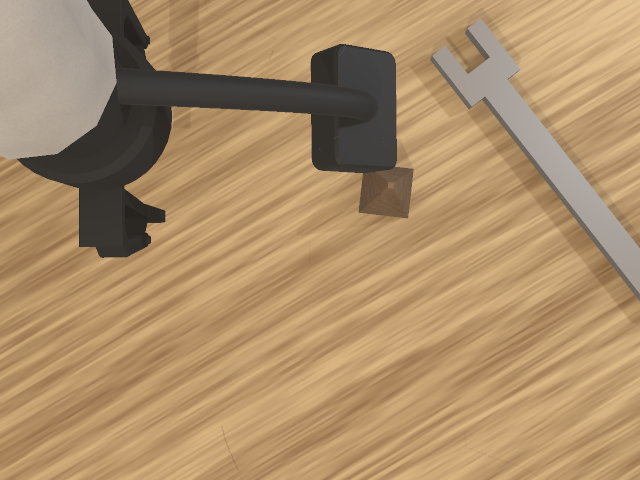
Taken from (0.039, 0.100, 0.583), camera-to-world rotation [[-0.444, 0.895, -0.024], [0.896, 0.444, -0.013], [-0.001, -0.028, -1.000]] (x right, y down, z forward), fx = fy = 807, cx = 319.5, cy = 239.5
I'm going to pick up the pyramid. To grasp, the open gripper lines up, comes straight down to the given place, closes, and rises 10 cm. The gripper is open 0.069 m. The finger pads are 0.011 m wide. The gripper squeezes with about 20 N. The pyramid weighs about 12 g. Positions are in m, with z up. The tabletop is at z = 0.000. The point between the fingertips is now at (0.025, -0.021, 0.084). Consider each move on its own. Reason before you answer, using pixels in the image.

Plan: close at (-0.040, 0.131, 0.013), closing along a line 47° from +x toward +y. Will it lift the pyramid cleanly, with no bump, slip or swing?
Open fingertips: (392, 135) and (426, 226)
Their height above the table: 0.013 m
Way in: clear.
The fingers overlap it by 0.011 m from their tips.
They meet a corner or a slope.
That's too steep for friction to hold.
Answer: No.

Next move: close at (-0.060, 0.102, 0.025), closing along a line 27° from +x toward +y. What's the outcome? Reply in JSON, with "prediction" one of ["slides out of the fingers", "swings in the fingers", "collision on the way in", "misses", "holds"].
Open fingertips: (385, 86) and (386, 185)
Their height above the table: 0.025 m
Way in: a finger hits the pyramid at (388, 183).
Answer: {"prediction": "collision on the way in"}

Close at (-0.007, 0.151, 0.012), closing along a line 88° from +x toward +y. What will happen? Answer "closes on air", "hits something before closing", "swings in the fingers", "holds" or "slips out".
Open fingertips: (371, 211) and (457, 258)
Their height above the table: 0.012 m
Way in: a finger hits the pyramid at (371, 201).
Answer: hits something before closing

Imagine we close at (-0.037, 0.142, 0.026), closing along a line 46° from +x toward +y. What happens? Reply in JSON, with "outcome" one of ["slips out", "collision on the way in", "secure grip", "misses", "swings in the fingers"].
Open fingertips: (407, 142) and (440, 236)
Their height above the table: 0.026 m
Way in: clear.
Between the pads: nothing. They close 0.006 m to the side of it.
Answer: {"outcome": "misses"}

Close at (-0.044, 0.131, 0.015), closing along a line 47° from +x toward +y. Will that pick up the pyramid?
Open fingertips: (394, 129) and (428, 221)
Their height above the table: 0.015 m
Way in: clear.
The fingers overlap it by 0.005 m from their tips.
They meet a corner or a slope.
That's too steep for friction to hold.
Answer: No.

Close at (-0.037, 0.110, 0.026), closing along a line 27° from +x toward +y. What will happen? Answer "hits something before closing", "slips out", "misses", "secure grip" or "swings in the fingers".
Open fingertips: (381, 120) and (382, 220)
Their height above the table: 0.026 m
Way in: clear.
The fingers overlap it by 0.015 m from their tips.
Width at the pads: 0.016 m
Once gripped, the pads press on it about 25° from head-on.
Weight: about 12 g
Center of mass: (387, 189), 0.004 m horizontally from the middle of where it's gripped
The pads can hold that.
Answer: secure grip

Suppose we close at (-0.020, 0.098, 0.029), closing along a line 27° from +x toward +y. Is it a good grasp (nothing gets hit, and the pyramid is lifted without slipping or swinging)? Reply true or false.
Open fingertips: (354, 133) and (355, 233)
Their height above the table: 0.029 m
Way in: clear.
Between the pads: nothing. They close 0.011 m to the side of it.
Answer: false
